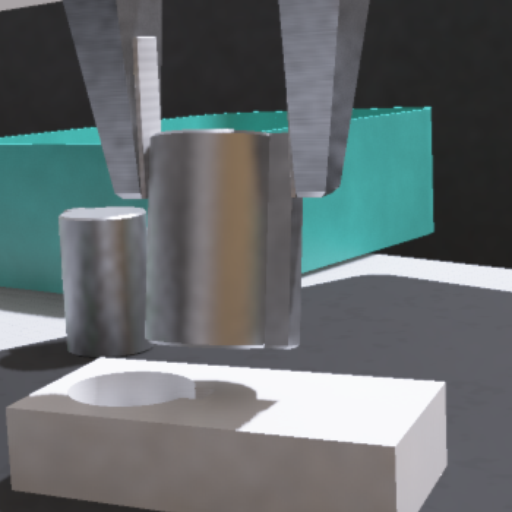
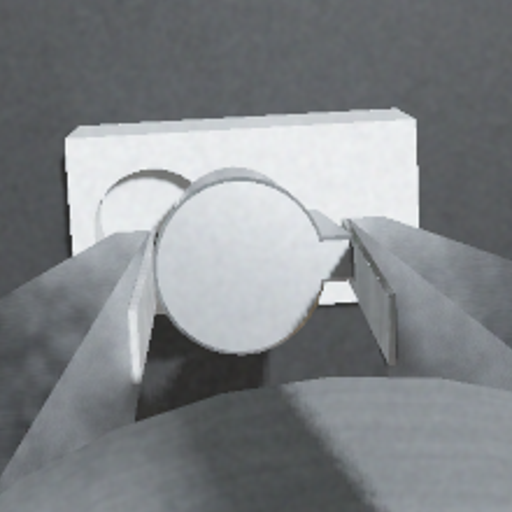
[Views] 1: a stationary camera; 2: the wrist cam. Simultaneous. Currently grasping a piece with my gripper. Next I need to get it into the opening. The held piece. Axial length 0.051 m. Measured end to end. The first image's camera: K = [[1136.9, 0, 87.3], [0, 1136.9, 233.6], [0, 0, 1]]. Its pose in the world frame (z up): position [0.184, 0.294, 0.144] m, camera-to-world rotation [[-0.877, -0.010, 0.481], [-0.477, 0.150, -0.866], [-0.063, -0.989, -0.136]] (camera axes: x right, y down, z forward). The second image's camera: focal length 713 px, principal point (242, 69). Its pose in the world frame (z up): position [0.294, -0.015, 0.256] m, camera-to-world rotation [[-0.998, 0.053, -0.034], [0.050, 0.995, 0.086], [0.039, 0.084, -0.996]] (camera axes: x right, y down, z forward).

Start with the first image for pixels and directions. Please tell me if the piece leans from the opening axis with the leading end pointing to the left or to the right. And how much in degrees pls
left, 5°

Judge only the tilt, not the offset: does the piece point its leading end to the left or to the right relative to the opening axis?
left

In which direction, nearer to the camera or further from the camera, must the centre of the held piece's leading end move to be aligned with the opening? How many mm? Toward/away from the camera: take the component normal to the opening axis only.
further, 7.5 mm

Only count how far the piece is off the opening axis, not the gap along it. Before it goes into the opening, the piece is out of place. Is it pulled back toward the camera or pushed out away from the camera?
Pulled back

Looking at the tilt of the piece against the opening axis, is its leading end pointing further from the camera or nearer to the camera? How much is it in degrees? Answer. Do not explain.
nearer, 9°

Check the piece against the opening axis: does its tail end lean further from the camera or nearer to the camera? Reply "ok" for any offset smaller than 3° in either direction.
further
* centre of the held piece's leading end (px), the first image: (210, 343)
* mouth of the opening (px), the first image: (131, 387)
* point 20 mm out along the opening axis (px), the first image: (126, 311)
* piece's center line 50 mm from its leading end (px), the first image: (215, 140)
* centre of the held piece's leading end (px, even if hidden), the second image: (234, 230)
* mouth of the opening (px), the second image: (154, 227)
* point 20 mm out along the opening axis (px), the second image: (147, 252)
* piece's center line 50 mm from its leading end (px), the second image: (239, 264)
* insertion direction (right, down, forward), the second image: [-0.04, -0.08, 1.00]
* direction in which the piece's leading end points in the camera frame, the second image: [-0.03, 0.10, 0.99]
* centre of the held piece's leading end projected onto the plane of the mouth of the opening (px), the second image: (232, 216)
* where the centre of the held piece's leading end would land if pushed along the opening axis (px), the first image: (212, 392)

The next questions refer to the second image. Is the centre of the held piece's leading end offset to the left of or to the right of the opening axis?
right

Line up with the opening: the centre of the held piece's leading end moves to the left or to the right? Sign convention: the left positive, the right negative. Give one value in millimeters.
+21.0
